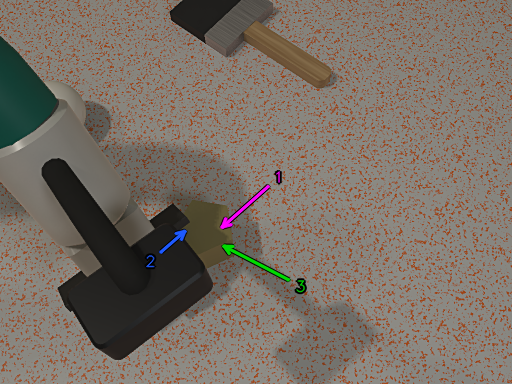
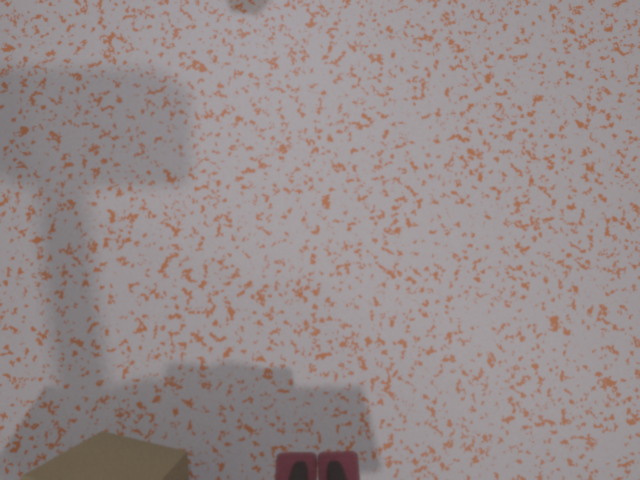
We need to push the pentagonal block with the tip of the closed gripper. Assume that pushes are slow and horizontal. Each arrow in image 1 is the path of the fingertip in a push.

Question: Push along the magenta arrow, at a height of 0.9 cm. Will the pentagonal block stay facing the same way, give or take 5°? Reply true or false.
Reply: true
